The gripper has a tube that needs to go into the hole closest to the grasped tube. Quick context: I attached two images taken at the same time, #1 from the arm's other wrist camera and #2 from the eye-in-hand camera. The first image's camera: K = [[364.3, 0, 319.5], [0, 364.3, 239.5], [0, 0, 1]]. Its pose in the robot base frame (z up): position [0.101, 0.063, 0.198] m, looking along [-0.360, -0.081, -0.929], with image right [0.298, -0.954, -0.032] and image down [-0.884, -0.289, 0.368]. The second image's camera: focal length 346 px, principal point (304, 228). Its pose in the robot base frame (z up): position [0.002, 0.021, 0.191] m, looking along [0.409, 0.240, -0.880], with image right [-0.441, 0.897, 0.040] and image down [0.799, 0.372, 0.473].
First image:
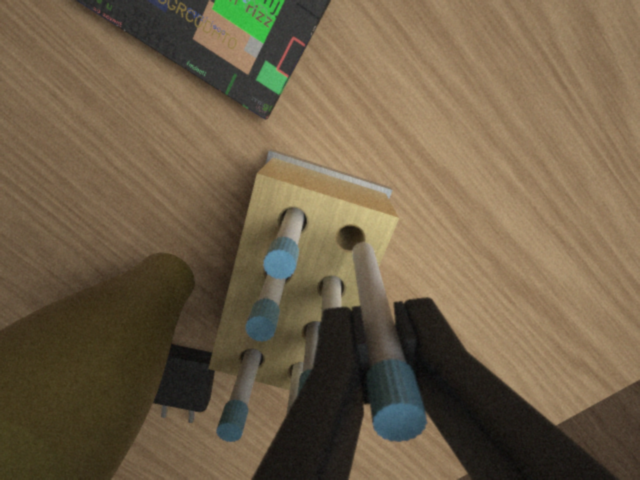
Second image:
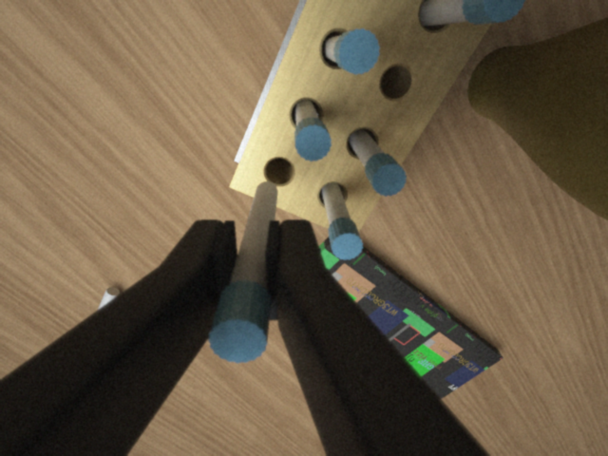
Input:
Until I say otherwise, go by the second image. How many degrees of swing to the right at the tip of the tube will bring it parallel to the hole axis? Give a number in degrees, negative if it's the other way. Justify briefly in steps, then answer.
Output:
Tip at (267, 191)
50 mm back along its center line: (253, 259)
If it were straight, that would be at (256, 265)
The difference has a component of 3.1 px to the left
At about 3.97 px/mm, that's 3.1 / 3.97 = 0.8 mm
Its rear end leans asin(0.8 / 50) = 1° that way, so its tip points to the right
So: -1
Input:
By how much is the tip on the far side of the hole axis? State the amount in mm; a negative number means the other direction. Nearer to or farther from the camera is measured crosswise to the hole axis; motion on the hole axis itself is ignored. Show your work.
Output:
The second image: tip at (267, 191), hole at (279, 172)
The first image: tip at (362, 251), hole at (350, 238)
Let g be the gap along the axis, d the offset away from the second image's camera, and s the offset to the right in the second image
s ≈ -4.1 mm
In the second image it looks 7.6 mm out along the axis: 0.33 g + 0.94 d + 0.04 s = 7.6
In the first image it looks 5.4 mm out along the axis: 0.37 g - 0.92 d - 0.12 s = 5.4
Solving: g = 18.0 mm, d = 1.9 mm
So: 1.9
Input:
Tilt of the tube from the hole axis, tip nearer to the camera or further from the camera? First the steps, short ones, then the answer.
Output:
If it were straight, the tube would be seen about 22° from end-on
It's seen about 21° from end-on
Its rear end leans 22 - 21 = 1° nearer to the camera, so its tip points further from the camera
So: further
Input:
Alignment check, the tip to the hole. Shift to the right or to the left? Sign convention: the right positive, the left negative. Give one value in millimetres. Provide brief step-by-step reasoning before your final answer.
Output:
Tip at (267, 191), hole at (279, 172)
Gap along the axis ≈ 18.1 mm
Pushed straight in, it lands at (269, 175)
Its miss has a component of 9.6 px to the left
Scale that way ≈ 2.35 px/mm
Offset = 9.6 / 2.35 = 4.1 mm
So: 4.1
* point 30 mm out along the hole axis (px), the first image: (353, 269)
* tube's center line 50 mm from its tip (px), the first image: (380, 331)
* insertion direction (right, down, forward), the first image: [0.03, -0.37, 0.93]
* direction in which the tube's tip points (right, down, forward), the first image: [0.02, -0.40, 0.92]
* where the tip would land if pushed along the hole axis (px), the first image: (359, 234)
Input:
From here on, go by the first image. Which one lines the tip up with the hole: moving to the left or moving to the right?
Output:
left
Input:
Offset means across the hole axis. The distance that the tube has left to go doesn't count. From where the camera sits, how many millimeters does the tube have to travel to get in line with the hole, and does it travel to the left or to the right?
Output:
4.4 mm, to the left
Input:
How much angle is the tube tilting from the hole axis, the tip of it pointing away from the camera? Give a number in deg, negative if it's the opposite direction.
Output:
-2
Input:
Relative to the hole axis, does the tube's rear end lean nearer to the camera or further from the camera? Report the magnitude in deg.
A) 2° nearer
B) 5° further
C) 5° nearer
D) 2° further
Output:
D
